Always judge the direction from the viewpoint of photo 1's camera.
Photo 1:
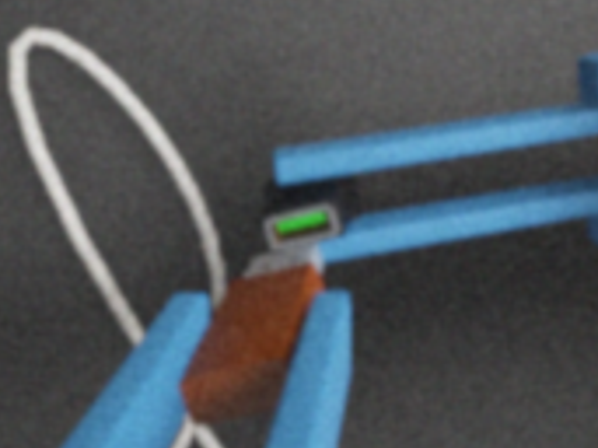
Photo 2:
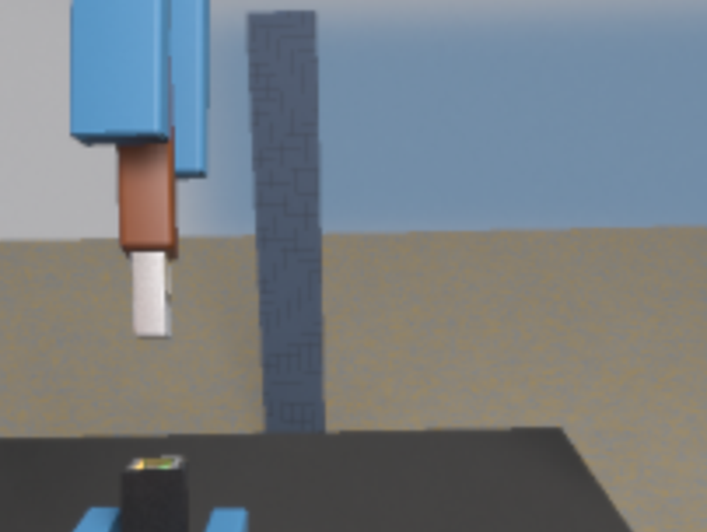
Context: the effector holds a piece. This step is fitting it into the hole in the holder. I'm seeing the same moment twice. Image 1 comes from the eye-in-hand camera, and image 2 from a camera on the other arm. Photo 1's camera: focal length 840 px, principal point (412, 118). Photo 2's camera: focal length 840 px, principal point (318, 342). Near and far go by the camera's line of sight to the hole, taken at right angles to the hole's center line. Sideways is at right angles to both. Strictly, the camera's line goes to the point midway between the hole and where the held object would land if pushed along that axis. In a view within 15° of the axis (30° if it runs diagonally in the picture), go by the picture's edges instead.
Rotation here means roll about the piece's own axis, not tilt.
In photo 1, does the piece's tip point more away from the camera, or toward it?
Away

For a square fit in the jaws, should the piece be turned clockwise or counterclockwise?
Clockwise

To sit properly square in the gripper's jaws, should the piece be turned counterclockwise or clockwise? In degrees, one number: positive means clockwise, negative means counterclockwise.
+14
